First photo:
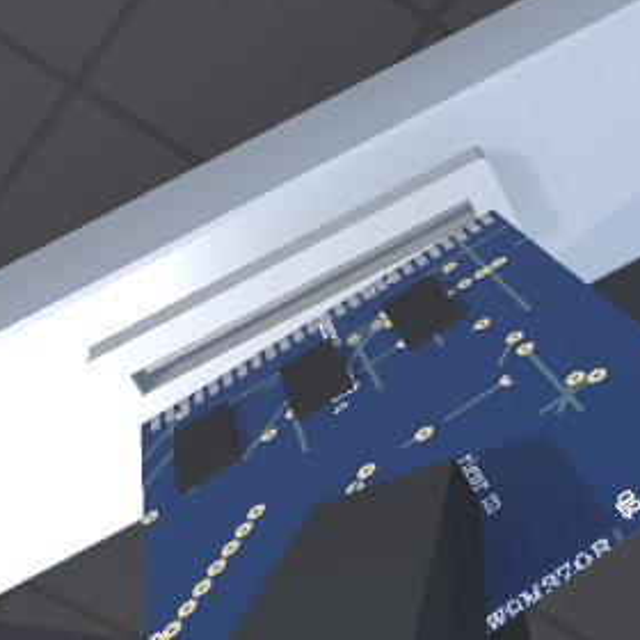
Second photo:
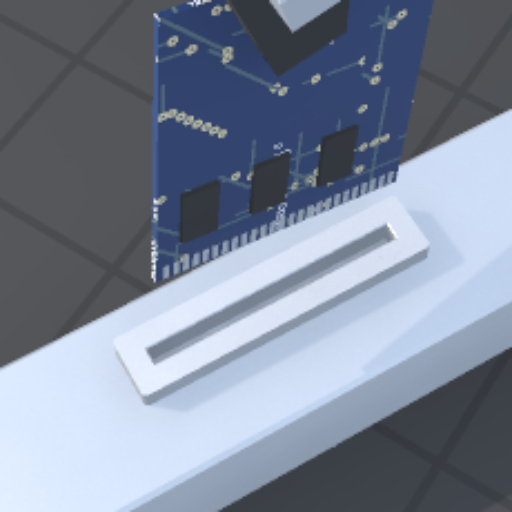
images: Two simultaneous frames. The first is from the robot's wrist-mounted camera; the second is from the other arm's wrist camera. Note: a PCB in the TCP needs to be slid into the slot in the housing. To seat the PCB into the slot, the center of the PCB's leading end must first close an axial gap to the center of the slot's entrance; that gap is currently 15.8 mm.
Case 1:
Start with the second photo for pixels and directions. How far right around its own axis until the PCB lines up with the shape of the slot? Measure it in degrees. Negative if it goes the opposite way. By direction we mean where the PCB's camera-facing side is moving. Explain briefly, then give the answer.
Across its leading end, its midline runs from x=157, y=278 to x=390, y=180
Matched to the slot, that would run from x=156, y=278 to x=391, y=180
So it's rolled about 0°
Answer: 0
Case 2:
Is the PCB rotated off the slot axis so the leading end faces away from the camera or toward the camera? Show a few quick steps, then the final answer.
If it were straight, the PCB would be seen about 29° from end-on
It's seen about 38° from end-on
Its back end leans 38 - 29 = 9° away from the camera, so its leading end points toward the camera
Answer: Toward
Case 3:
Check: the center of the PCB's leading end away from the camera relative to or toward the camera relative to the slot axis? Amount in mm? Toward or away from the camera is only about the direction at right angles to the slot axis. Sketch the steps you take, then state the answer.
The second photo: leading end at x=278, y=227, slot at x=274, y=291
The first photo: leading end at x=324, y=318, slot at x=307, y=297
Let g be the gap along the axis, d the offset away from the second photo's camera, and s the offset to the right in the second photo
s ≈ 1.2 mm
In the second photo it looks 11.8 mm out along the axis: 0.45 g + 0.89 d = 11.8
In the first photo it looks 2.9 mm out along the axis: 0.47 g - 0.88 d + 0.12 s = 2.9
Solving: g = 15.8 mm, d = 5.3 mm
Answer: Away, 5.3 mm
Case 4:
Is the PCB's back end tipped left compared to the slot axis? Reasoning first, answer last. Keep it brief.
Leading end at x=278, y=227
30 mm back along its center line: x=290, y=119
If it were straight, that would be at x=275, y=140
The difference has a component of 15.9 px right
At about 5.92 px/mm, that's 15.9 / 5.92 = 2.7 mm
Its back end leans asin(2.7 / 30) = 5° that way, so its leading end points left
Answer: No
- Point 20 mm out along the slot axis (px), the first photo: x=317, y=373
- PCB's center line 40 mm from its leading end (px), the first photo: x=397, y=465
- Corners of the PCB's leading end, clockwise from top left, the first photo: x=145, y=421, x=488, y=211, x=493, y=221, x=151, y=431
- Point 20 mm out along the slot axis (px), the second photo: x=272, y=242
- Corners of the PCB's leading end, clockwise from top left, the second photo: x=155, y=275, x=388, y=177, x=393, y=183, x=159, y=282
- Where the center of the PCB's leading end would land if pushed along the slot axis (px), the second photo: x=279, y=267
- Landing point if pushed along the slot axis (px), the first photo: x=315, y=263
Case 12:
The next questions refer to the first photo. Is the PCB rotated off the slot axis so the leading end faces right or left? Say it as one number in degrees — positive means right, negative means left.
-6
